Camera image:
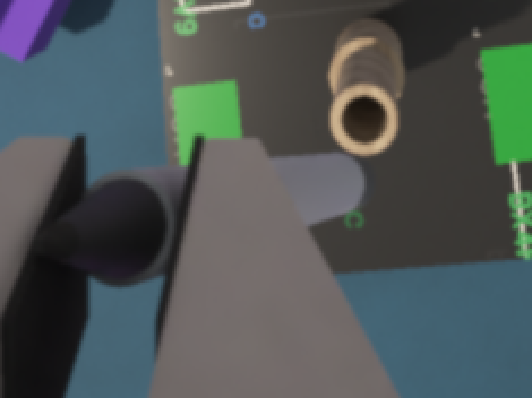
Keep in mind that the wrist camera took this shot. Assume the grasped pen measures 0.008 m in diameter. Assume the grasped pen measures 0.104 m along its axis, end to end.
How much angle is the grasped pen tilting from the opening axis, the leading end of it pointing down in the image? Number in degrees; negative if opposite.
12

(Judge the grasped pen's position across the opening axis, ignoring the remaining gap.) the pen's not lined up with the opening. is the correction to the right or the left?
to the right

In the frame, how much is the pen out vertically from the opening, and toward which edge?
1.2 mm, toward the bottom edge

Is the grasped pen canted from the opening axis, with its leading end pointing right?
Yes

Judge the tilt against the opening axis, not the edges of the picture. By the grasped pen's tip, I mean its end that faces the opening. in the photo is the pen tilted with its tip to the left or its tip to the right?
right
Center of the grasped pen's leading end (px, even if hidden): x=350, y=180
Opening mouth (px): x=364, y=119
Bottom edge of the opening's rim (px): x=364, y=144
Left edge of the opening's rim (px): x=340, y=119
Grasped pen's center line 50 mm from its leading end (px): x=262, y=198
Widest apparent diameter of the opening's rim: 49 px
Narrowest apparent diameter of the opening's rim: 47 px
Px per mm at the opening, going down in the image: 5.8
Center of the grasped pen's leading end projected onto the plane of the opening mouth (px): x=355, y=126
